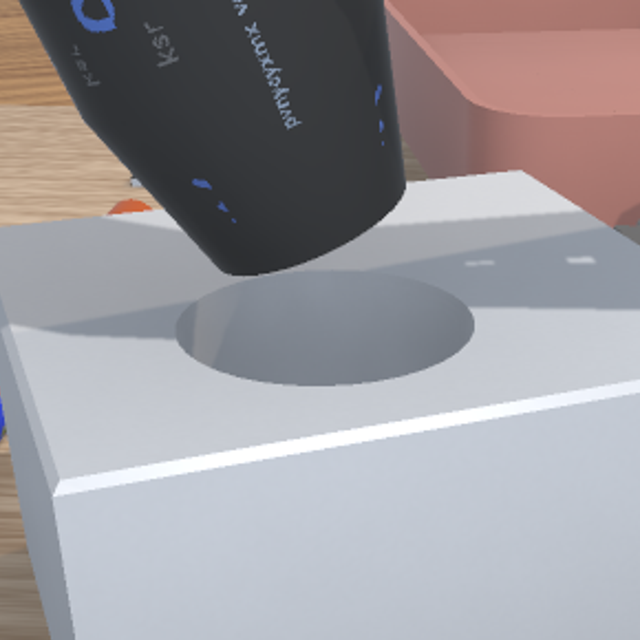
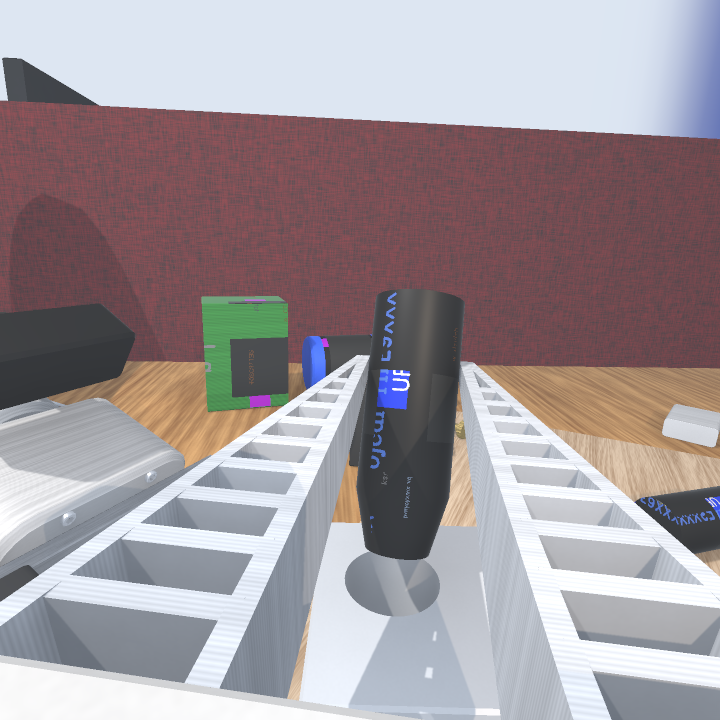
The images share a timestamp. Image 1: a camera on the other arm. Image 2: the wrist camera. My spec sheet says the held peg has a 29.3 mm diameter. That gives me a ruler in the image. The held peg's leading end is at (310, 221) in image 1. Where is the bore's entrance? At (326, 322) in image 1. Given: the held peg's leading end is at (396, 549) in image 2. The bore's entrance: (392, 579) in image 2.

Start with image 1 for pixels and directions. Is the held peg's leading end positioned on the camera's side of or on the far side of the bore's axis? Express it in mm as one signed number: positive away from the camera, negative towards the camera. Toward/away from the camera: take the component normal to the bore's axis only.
0.7

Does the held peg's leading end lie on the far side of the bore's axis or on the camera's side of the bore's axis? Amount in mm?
Far side, 0.7 mm

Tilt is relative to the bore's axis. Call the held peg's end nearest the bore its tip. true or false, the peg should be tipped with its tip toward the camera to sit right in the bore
true

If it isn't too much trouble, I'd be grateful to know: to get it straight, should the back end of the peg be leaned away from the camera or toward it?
Away

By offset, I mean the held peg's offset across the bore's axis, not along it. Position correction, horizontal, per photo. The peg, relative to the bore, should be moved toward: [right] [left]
Right

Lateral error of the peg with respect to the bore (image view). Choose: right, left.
Left

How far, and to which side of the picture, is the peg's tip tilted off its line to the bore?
22° to the right

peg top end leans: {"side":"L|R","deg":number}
{"side":"L","deg":22}
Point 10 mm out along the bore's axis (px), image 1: (322, 225)
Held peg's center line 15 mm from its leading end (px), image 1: (242, 74)
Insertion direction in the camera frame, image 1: [-0.01, 0.86, 0.51]
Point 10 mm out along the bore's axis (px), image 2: (393, 551)
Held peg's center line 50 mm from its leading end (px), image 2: (411, 389)
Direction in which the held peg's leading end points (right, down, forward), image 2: [-0.11, 0.99, -0.12]
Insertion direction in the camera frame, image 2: [-0.03, 0.97, 0.25]
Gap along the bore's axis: 10.2 mm
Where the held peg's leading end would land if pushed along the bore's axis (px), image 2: (395, 577)
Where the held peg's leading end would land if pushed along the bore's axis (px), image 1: (314, 319)

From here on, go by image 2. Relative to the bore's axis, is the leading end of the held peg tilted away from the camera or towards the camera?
Towards

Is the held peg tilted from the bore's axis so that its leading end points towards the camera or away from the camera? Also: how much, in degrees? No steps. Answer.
Towards, 21 degrees

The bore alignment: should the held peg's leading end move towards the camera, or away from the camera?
Towards

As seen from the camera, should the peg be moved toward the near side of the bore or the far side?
near

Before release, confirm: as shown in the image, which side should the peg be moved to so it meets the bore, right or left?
Left

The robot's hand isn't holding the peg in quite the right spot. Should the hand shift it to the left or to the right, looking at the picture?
It should shift it to the left.
